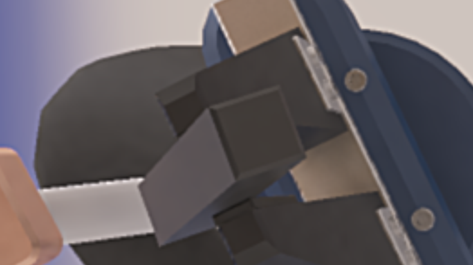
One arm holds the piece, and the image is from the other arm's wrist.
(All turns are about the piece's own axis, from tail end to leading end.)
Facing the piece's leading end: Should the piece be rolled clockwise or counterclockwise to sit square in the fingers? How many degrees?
Counterclockwise, 5°
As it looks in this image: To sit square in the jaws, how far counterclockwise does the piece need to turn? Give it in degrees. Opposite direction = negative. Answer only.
5
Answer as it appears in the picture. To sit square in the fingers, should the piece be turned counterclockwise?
Yes
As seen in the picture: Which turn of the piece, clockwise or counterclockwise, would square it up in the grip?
Counterclockwise
